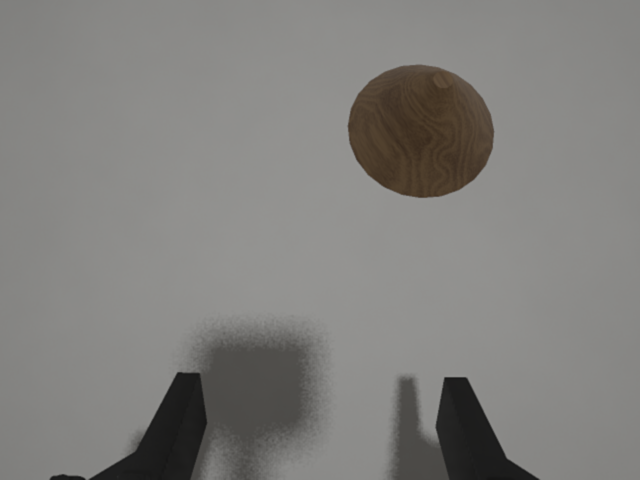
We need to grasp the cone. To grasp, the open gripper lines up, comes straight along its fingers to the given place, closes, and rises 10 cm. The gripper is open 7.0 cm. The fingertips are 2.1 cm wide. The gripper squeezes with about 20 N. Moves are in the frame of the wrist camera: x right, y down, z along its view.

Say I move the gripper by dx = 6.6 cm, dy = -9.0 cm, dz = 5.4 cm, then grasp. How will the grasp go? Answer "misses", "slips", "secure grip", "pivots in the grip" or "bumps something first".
bumps something first

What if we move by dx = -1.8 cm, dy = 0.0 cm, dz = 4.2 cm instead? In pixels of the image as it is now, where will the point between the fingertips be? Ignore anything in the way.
(275, 362)

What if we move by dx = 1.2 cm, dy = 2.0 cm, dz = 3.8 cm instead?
(352, 416)

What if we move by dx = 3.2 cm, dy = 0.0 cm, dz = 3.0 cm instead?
(408, 370)

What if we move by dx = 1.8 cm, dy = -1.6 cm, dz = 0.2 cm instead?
(380, 346)
